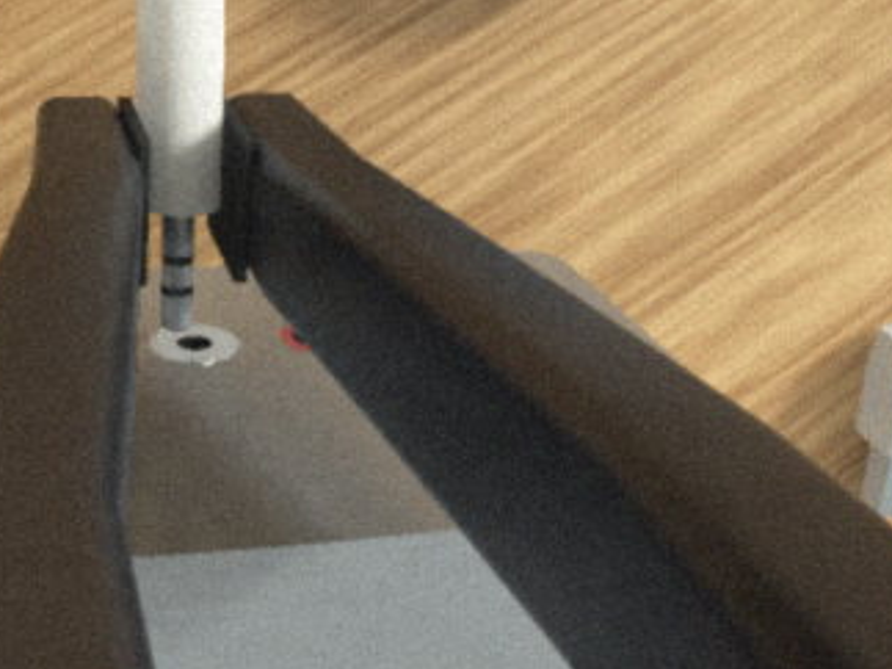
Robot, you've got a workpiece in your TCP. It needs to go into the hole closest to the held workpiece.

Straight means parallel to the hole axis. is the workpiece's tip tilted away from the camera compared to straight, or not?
no
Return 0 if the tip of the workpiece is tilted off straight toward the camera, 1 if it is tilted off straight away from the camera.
0
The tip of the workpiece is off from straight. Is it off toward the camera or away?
toward
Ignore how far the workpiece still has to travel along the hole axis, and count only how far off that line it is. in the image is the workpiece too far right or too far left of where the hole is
too far left
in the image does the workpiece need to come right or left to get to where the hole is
right
